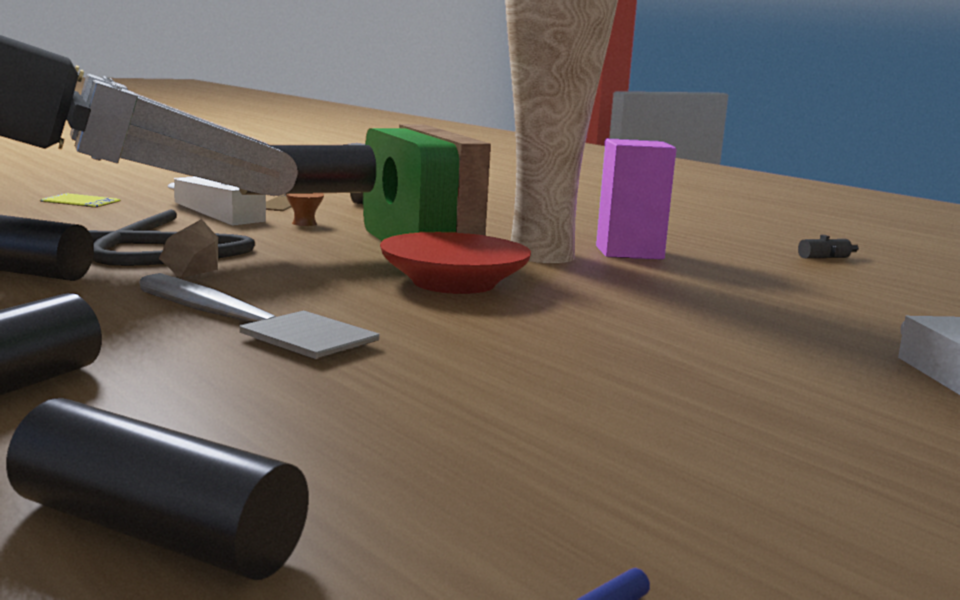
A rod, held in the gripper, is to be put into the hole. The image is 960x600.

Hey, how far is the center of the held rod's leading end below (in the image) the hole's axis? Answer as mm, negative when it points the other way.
-5.9
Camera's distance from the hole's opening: 50.6 cm
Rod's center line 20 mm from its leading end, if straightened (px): (328, 168)
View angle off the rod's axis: 68°

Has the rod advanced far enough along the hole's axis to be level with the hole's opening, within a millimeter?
No
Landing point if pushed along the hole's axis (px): (390, 168)
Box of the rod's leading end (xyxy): [358, 144, 376, 192]
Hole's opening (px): (389, 180)
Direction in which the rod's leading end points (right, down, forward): [0.88, -0.07, 0.48]

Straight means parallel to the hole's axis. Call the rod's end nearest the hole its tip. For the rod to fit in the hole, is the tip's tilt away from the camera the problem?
Yes

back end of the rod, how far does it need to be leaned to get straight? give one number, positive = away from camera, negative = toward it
+4°
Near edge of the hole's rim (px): (397, 180)
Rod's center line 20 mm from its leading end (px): (329, 169)
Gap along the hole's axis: 12.0 mm
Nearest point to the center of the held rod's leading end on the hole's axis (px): (367, 180)
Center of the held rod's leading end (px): (367, 168)
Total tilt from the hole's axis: 4°
